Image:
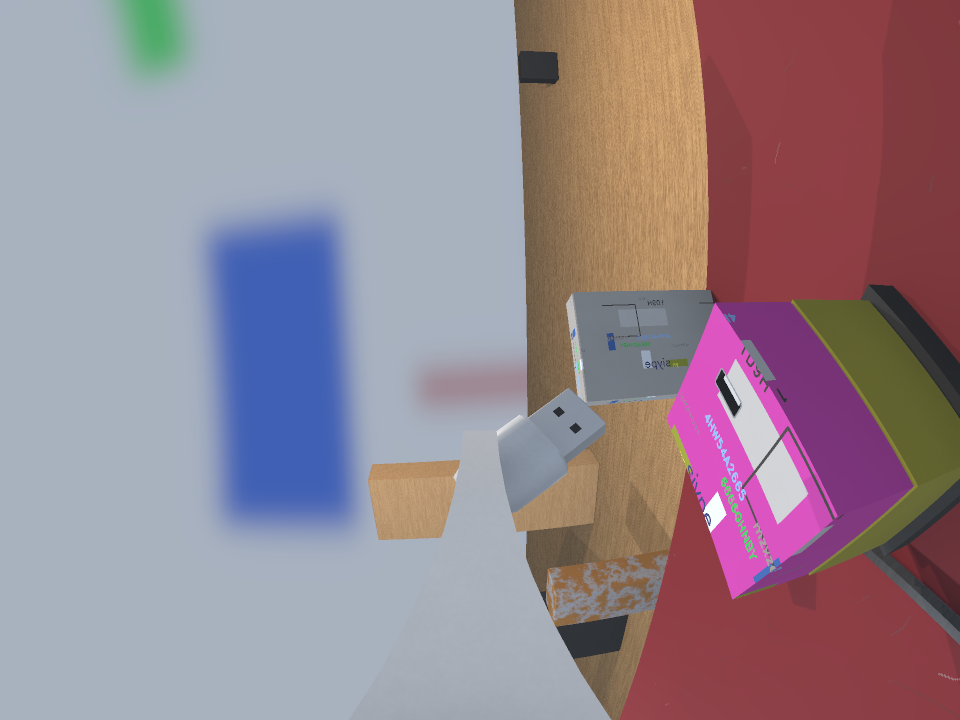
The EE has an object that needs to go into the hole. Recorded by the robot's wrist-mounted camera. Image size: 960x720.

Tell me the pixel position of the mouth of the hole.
(728,392)

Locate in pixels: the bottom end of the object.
(587,409)

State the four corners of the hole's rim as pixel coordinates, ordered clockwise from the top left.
(721,368), (741,404), (734,417), (715,381)

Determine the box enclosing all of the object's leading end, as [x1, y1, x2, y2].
[568, 386, 606, 433]

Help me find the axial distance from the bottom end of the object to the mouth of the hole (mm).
41.4 mm

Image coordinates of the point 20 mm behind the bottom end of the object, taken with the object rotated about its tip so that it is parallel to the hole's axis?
(494,417)

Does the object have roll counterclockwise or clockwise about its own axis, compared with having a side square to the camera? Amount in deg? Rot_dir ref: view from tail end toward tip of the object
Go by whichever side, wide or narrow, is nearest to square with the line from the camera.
Counterclockwise, 24°

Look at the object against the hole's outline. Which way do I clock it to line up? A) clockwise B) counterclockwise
B

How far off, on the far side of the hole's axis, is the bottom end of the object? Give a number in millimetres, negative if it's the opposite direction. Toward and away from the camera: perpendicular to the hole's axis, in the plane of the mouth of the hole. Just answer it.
-7.7

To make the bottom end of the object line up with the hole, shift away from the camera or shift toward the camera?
Away

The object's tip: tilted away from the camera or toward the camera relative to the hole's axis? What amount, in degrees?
Away, 9°

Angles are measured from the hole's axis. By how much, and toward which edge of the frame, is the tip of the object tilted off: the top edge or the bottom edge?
31° toward the top edge

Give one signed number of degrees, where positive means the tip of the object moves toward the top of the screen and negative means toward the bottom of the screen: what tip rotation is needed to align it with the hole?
-31
